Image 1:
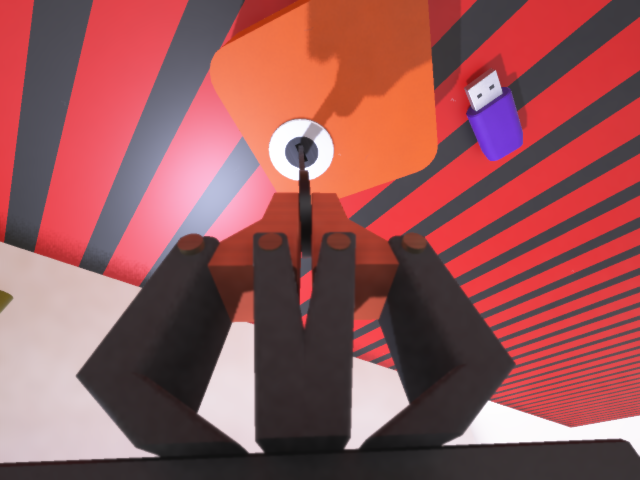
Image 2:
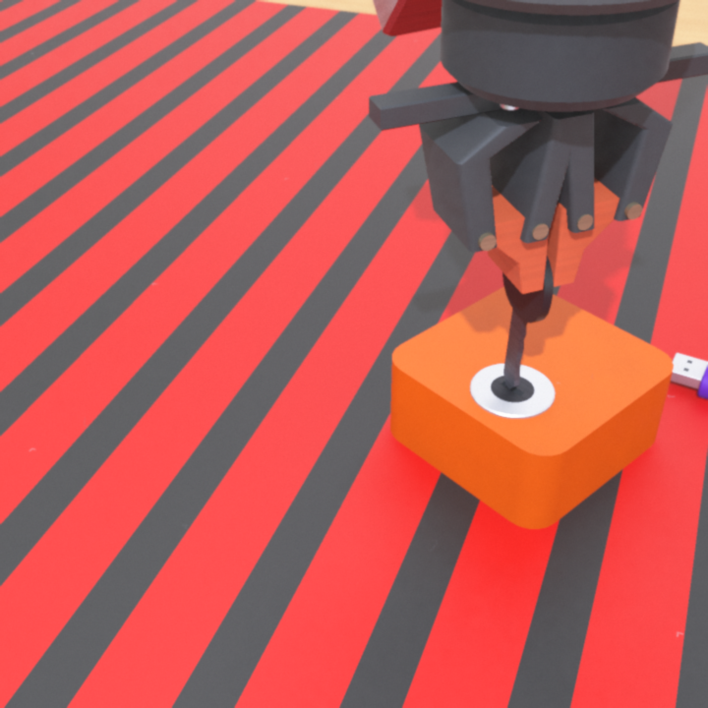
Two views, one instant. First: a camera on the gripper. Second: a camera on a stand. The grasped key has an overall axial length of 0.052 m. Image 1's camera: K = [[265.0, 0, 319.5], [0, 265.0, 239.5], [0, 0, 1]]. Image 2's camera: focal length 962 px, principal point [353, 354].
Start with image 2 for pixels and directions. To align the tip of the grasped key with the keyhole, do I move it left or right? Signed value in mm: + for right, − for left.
0.8
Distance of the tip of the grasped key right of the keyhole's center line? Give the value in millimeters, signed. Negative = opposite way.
-0.8
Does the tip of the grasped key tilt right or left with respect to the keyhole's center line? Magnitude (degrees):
Left, 1 degree
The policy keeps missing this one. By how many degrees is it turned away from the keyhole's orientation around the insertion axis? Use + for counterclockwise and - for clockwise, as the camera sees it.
-23°
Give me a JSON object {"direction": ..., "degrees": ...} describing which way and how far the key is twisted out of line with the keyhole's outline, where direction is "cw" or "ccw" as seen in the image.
{"direction": "cw", "degrees": 23}
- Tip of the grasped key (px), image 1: [300, 151]
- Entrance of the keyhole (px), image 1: [301, 153]
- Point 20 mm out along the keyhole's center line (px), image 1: [302, 179]
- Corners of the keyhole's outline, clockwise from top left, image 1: [294, 145], [300, 142], [308, 160], [303, 162]
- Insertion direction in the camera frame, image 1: [-0.06, -0.70, 0.71]
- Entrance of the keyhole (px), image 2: [512, 388]
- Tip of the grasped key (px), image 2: [510, 386]
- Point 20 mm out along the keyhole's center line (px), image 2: [518, 337]
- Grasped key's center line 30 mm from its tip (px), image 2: [522, 307]
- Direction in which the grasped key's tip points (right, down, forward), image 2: [-0.02, 0.80, 0.60]
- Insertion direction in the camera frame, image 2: [0.00, 0.80, 0.61]
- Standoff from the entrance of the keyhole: 0.2 mm
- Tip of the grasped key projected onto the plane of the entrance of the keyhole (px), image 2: [510, 387]
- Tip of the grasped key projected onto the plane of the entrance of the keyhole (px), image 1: [300, 150]
